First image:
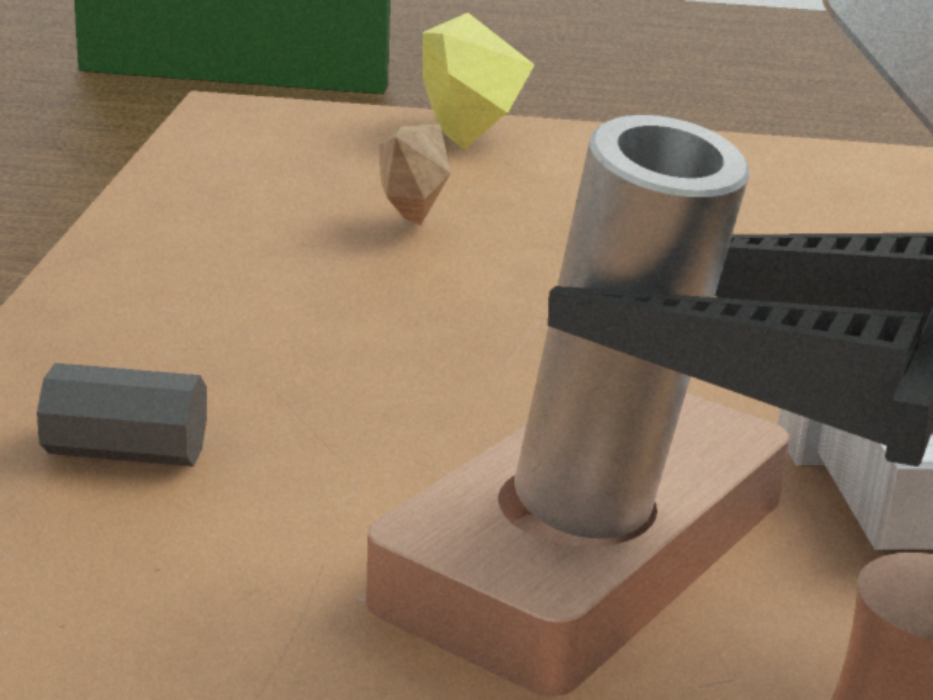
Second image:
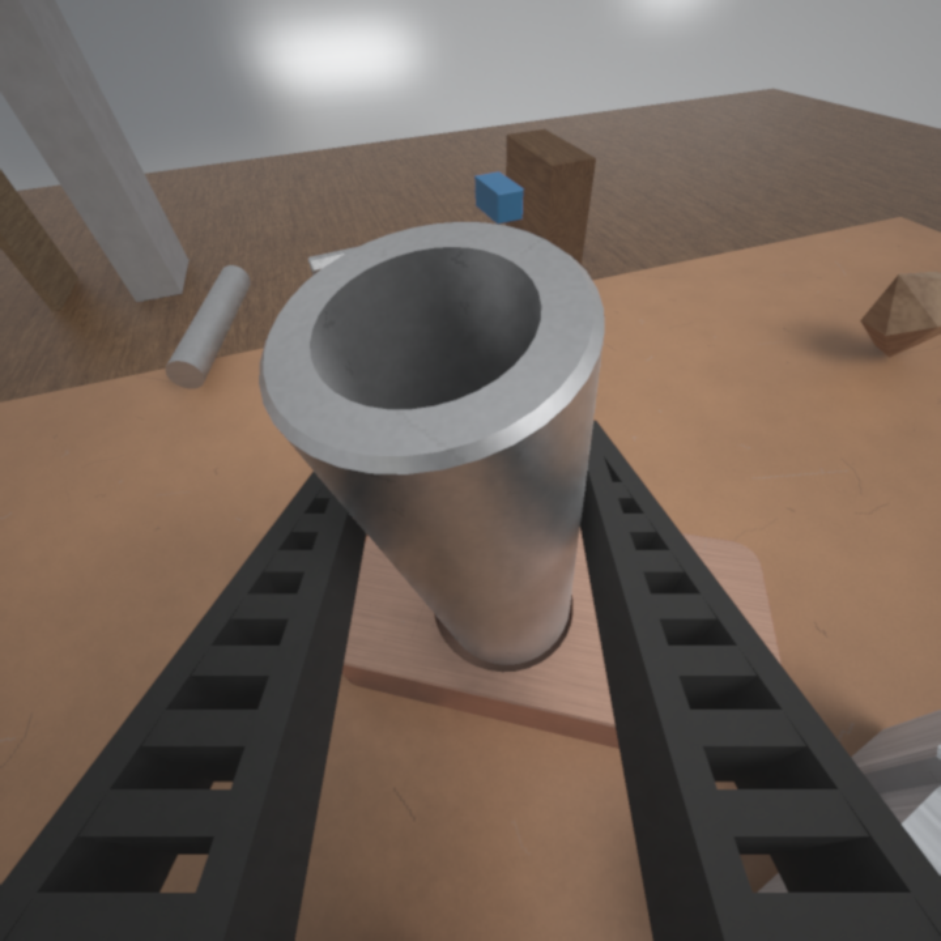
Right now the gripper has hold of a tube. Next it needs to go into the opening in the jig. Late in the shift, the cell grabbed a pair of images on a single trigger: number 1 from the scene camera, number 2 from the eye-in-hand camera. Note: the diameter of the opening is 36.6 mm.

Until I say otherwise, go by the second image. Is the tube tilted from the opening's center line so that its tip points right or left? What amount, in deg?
right, 5.5 deg

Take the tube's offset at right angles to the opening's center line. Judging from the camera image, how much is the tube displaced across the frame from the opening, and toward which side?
0.8 mm toward the right

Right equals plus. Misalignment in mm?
0.8 mm

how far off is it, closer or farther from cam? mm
closer, 0.9 mm

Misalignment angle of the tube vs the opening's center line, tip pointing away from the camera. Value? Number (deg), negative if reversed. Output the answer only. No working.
9.4

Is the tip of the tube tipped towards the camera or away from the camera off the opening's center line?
away

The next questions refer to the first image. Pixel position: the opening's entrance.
x=577, y=503

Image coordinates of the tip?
x=583, y=490

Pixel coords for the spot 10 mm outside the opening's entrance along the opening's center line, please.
x=581, y=465

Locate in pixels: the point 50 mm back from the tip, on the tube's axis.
x=630, y=310

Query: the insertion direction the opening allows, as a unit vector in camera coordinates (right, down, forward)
[-0.05, 0.90, 0.43]

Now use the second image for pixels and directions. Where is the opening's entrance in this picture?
x=502, y=599

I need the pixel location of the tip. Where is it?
x=505, y=597

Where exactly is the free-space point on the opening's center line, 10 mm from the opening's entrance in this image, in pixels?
x=503, y=581

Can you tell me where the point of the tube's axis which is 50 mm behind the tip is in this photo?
x=479, y=508

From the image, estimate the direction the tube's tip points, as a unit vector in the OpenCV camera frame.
[0.15, 0.52, 0.84]

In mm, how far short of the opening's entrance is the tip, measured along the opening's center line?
3.2 mm

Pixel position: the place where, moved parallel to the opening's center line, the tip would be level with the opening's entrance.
x=505, y=602

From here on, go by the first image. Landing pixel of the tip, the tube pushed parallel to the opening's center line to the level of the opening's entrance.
x=582, y=502

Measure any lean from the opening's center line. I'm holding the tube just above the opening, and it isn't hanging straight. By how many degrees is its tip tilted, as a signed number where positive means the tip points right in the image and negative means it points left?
-6.9°
